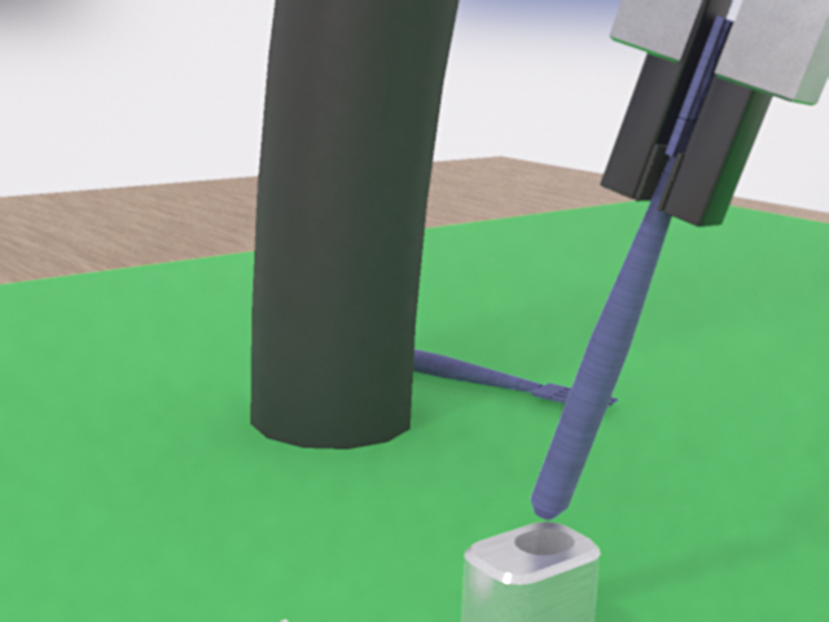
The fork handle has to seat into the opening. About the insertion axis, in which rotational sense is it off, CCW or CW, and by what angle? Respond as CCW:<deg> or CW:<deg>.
CCW:17

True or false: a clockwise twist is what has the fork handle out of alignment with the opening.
False

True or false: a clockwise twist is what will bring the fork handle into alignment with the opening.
True

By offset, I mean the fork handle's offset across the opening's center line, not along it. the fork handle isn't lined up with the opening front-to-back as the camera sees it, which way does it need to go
forward, toward the camera

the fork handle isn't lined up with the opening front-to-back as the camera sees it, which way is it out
back, away from the camera

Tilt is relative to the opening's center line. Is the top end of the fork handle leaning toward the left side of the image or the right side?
Right side

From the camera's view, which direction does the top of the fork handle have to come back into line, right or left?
Left

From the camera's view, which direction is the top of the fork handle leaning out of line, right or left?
Right
